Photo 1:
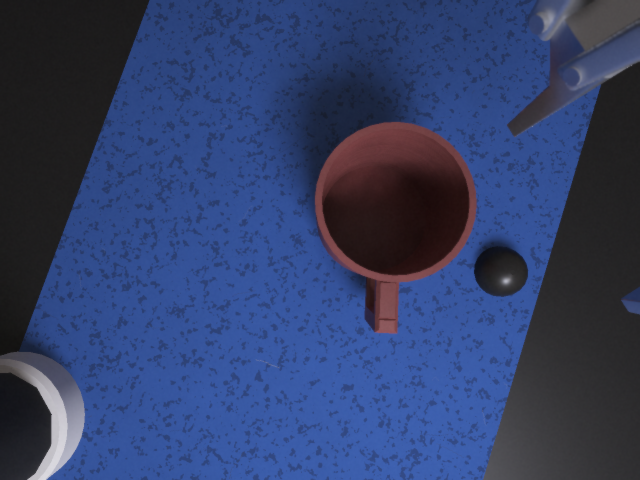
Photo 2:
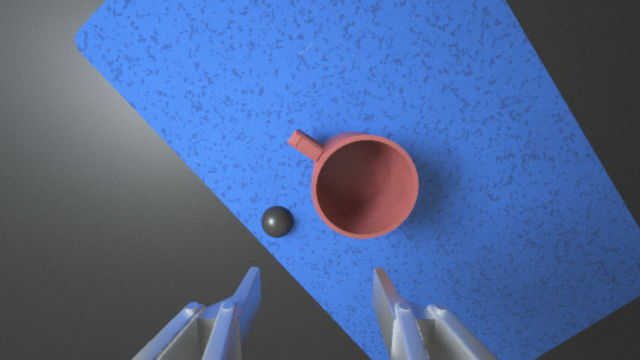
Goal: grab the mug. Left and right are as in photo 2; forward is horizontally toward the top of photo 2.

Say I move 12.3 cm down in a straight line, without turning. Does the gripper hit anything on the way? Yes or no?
Yes
